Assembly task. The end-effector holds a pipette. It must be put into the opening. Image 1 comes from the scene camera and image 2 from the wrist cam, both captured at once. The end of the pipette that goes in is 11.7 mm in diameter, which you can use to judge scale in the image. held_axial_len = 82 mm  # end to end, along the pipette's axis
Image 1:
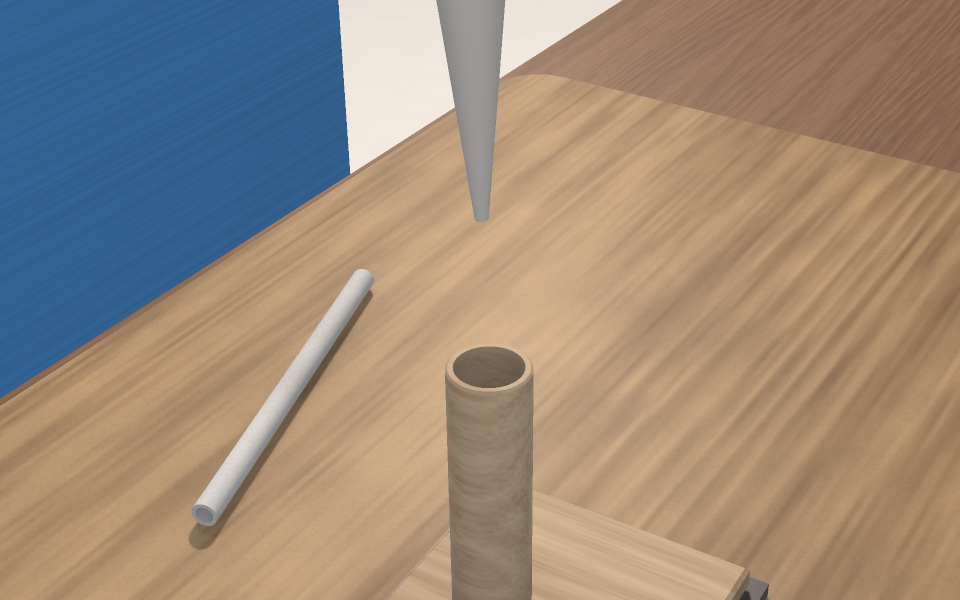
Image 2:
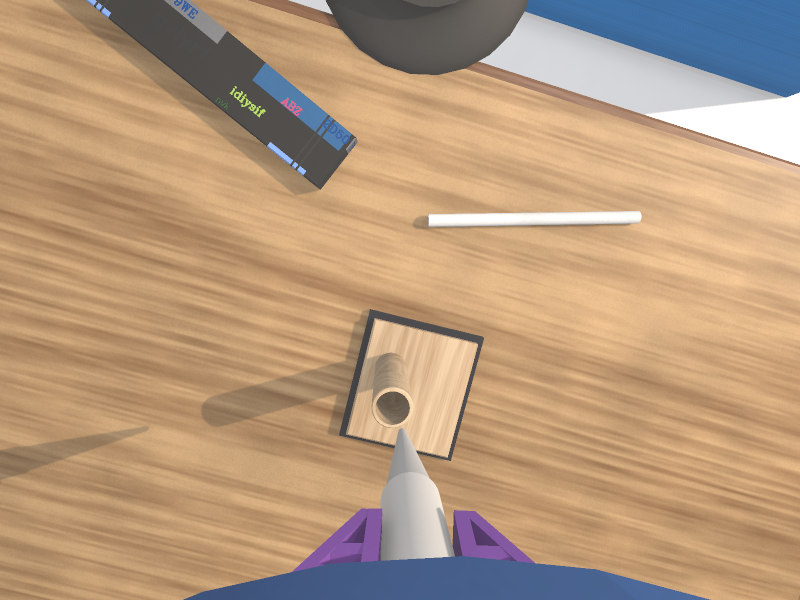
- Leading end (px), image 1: [481, 218]
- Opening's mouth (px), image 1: [489, 366]
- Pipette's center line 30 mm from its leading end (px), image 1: [473, 47]
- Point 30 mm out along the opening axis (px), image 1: [487, 215]
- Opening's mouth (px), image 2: [392, 408]
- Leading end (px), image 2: [402, 431]
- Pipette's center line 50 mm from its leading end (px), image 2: [412, 514]
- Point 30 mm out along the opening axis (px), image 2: [394, 440]
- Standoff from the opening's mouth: 27.8 mm
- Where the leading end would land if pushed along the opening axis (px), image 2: [399, 403]
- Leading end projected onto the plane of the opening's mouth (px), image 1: [483, 357]
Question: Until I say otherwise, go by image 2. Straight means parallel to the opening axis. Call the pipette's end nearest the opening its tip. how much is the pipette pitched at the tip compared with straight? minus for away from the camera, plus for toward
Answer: -1.9°
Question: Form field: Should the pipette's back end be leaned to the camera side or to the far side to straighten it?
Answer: The back end should be leaned 1.9° to the far side.
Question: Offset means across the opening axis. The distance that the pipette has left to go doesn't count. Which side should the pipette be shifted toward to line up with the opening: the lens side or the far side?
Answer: the far side
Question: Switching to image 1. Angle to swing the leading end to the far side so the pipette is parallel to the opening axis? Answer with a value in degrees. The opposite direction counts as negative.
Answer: 0.9
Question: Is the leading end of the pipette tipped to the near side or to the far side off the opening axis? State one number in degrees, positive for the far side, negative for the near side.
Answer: -0.9
